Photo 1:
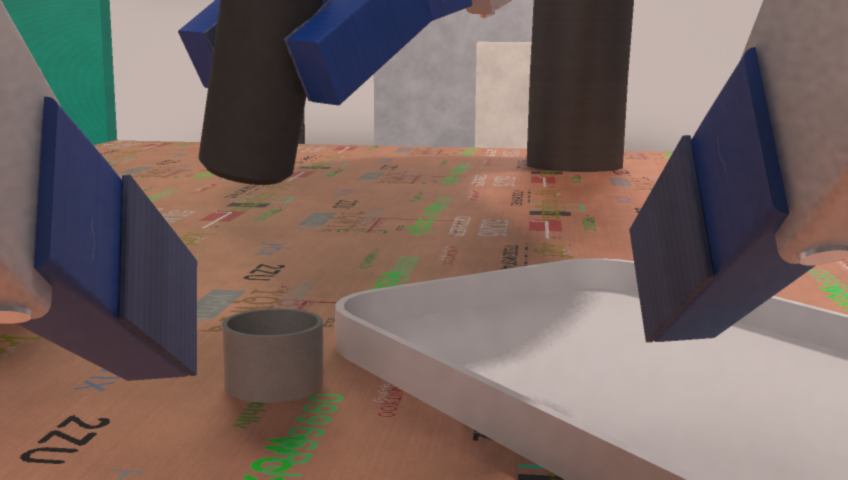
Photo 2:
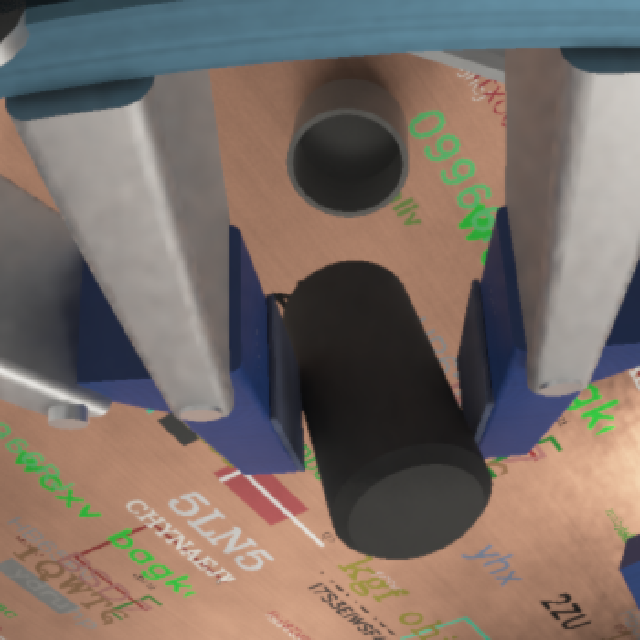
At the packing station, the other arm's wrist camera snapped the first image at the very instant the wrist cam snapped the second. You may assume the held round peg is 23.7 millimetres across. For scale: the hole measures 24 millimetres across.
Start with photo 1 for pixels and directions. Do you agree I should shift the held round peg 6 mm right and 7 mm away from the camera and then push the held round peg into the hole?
Not yet. Swing the held round peg's rear end 10° left and 9° away from the camera, pivoting on its tip. Then make that move, and push it straight in.

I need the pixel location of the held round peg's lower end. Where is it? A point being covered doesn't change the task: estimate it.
(245, 171)

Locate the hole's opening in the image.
(272, 321)

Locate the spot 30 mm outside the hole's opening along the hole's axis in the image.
(270, 211)

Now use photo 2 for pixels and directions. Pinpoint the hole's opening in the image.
(347, 164)

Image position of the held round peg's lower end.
(344, 309)

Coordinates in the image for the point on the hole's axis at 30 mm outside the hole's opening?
(341, 236)

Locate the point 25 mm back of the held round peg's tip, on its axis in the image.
(375, 396)

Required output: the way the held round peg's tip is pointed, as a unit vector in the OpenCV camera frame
[-0.24, -0.61, 0.76]

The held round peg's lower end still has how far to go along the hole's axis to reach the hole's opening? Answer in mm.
41 mm

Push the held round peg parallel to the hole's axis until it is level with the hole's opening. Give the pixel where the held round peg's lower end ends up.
(352, 200)

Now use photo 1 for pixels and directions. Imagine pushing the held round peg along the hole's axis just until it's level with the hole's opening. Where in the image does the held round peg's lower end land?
(249, 329)

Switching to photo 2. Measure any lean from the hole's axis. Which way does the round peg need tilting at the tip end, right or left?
Right
